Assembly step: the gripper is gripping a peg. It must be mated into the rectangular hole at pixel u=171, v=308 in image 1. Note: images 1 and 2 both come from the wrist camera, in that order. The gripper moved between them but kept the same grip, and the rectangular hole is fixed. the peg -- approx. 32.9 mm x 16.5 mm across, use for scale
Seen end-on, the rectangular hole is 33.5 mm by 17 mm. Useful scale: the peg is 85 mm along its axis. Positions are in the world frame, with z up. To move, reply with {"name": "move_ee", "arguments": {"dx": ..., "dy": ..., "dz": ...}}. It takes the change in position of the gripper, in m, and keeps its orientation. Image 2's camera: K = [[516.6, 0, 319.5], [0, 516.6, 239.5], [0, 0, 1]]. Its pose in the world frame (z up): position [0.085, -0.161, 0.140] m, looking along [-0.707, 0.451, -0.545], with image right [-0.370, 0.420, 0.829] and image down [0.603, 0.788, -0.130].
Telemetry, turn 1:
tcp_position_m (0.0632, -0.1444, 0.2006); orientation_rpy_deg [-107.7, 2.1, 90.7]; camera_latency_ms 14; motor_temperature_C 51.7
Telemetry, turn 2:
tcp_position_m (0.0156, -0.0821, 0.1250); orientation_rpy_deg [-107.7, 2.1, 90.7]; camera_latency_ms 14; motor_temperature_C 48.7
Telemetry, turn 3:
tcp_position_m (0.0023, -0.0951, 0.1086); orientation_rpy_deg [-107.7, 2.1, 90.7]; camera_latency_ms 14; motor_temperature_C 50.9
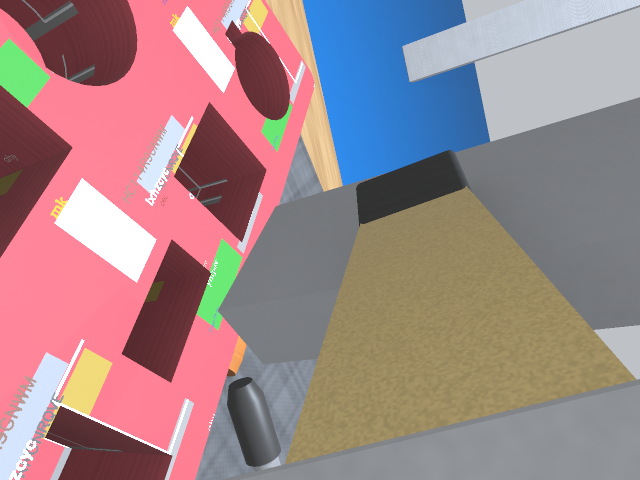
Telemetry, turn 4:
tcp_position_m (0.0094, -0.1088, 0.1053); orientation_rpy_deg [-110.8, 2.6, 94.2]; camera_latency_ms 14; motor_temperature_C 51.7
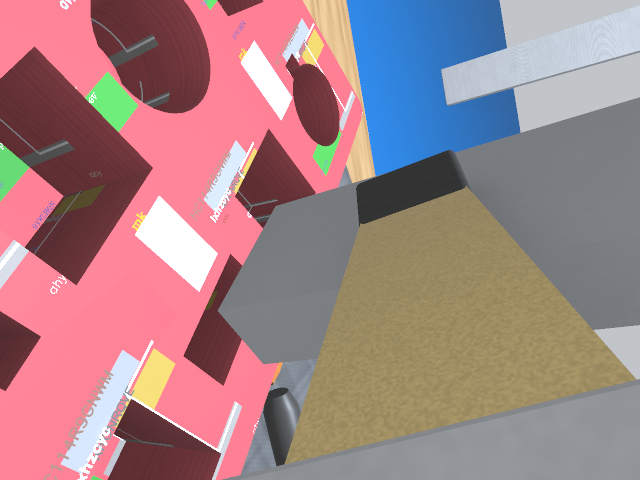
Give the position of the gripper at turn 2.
(0.0156, -0.0821, 0.1250)
